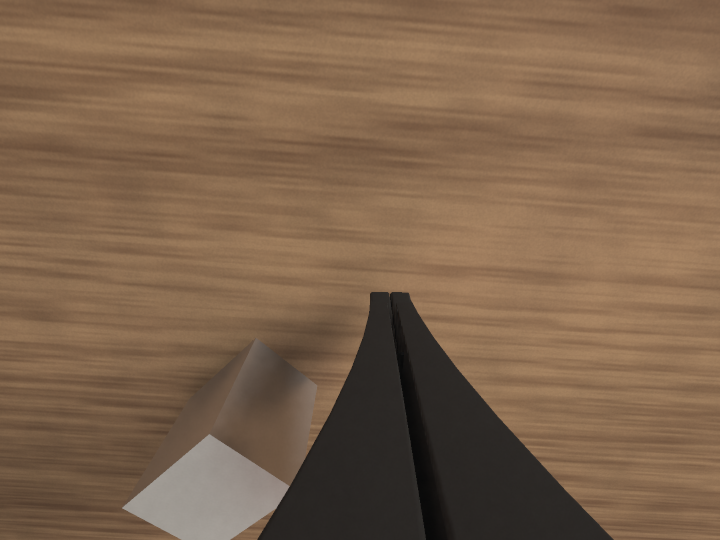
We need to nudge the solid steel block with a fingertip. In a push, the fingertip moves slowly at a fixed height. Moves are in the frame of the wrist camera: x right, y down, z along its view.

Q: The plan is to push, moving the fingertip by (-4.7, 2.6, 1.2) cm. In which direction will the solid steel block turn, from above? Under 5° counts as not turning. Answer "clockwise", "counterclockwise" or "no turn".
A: counterclockwise
